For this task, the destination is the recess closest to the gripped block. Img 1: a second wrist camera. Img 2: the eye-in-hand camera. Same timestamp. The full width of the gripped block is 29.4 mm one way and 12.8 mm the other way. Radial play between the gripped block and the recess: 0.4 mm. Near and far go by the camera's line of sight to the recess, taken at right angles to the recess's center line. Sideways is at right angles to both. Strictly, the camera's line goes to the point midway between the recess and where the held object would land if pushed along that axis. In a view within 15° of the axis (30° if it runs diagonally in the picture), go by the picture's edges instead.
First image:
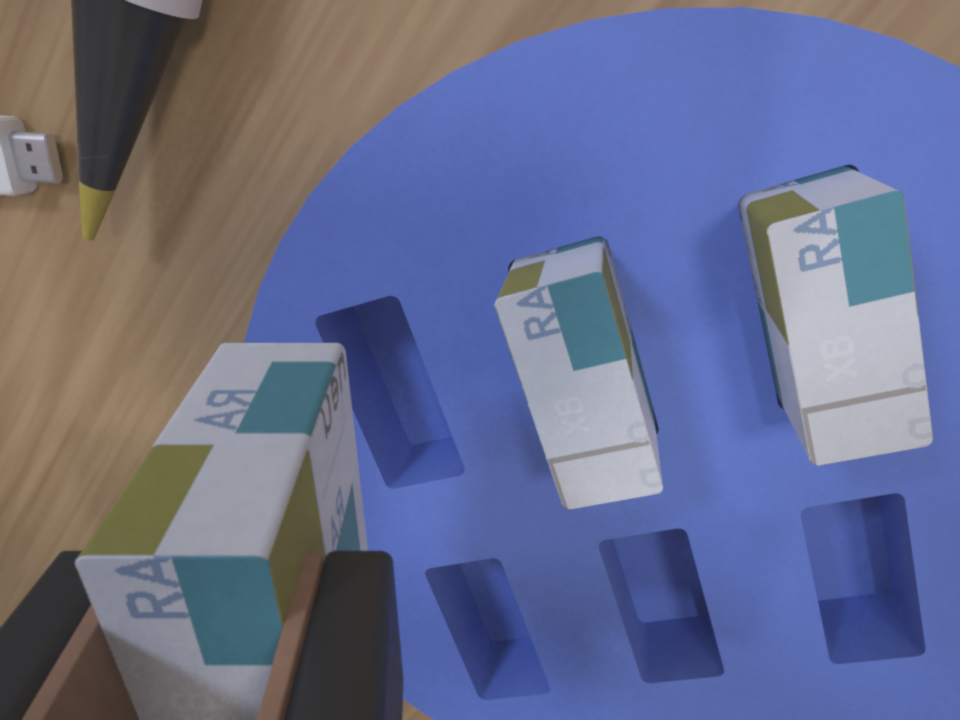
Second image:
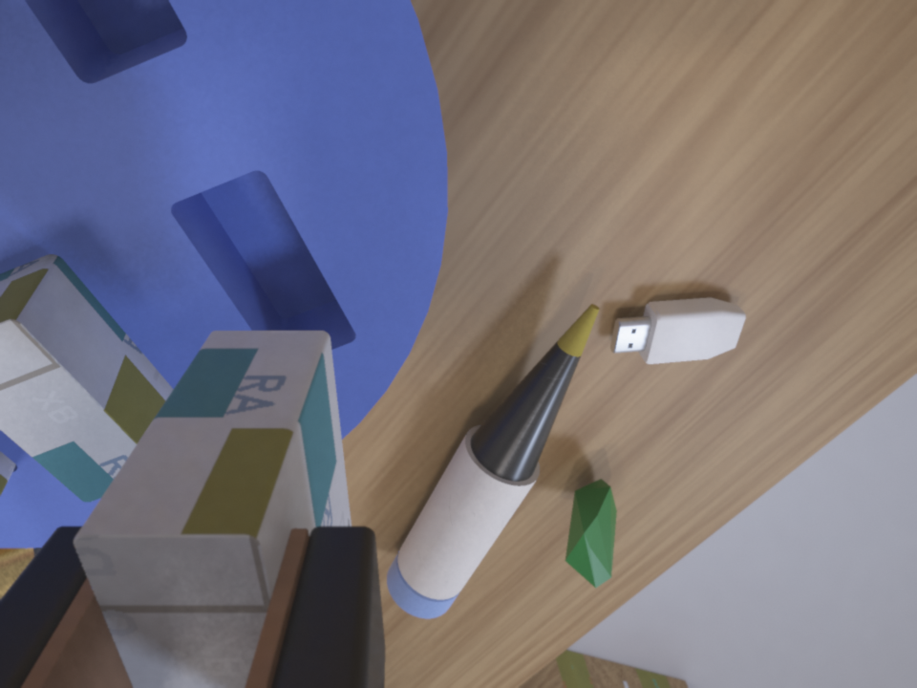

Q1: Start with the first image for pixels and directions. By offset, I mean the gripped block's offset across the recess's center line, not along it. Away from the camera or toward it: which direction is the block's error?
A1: Toward the camera.
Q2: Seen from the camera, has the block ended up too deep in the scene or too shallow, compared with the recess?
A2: Too shallow
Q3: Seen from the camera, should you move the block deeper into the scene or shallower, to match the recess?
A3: Deeper
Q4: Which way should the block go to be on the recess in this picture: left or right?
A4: right
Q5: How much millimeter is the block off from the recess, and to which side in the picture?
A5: 5.2 mm to the left
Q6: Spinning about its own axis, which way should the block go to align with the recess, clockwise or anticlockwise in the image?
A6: It should go anticlockwise.
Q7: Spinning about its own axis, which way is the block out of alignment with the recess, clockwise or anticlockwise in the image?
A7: It's out clockwise.
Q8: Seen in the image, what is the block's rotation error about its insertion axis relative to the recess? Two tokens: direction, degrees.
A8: clockwise 19.4
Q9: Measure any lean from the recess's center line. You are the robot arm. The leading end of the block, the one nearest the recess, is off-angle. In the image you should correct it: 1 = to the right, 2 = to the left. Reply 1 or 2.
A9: 1
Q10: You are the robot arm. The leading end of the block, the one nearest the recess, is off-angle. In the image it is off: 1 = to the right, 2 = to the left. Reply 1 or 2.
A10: 2
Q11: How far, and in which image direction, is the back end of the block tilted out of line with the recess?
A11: 11.7° to the right
